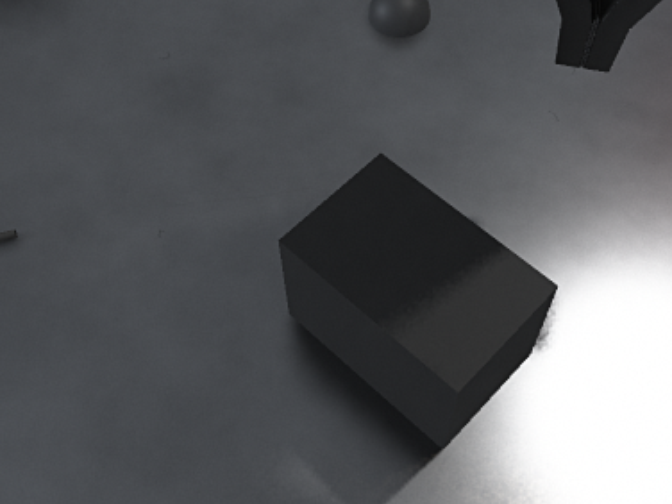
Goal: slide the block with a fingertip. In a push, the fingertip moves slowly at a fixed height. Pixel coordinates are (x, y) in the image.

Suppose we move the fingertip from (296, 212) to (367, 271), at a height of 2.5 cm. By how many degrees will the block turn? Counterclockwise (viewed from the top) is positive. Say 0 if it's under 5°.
0

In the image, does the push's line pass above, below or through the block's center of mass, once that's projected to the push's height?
Through it

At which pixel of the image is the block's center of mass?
(412, 300)
